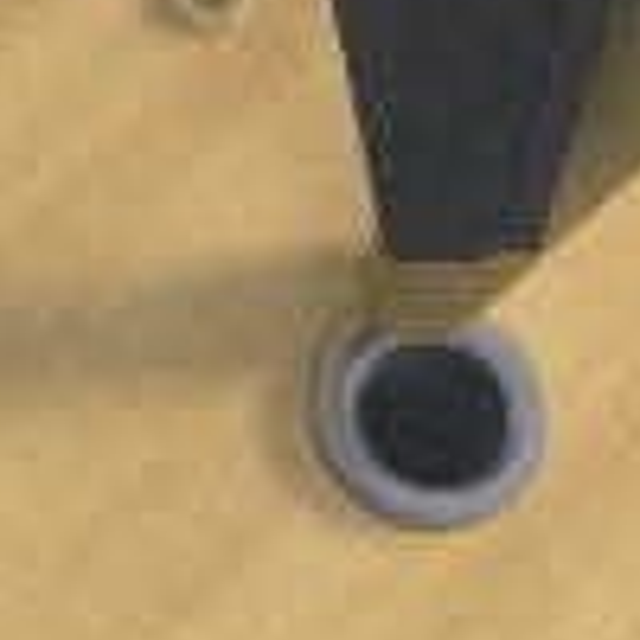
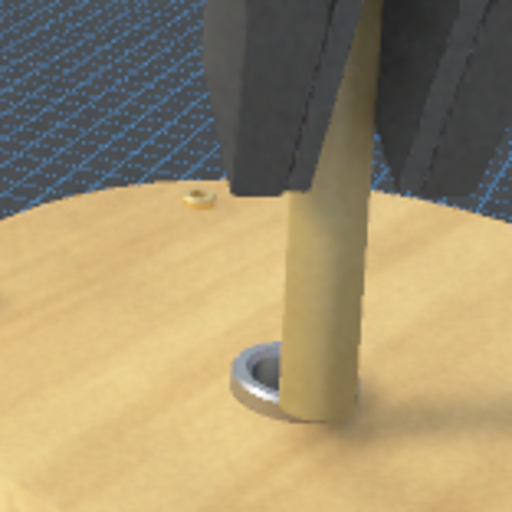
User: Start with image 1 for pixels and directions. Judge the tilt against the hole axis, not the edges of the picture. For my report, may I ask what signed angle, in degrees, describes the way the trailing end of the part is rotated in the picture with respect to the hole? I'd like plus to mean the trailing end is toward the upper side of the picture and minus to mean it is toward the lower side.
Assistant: -4°

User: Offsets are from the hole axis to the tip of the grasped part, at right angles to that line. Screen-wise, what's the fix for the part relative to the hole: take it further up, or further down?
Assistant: Take it further down on the screen.

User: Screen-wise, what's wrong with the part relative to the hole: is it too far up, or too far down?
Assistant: It's too far up on the screen.

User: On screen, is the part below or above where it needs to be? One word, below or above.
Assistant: above

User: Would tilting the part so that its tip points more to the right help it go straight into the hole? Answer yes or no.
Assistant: yes
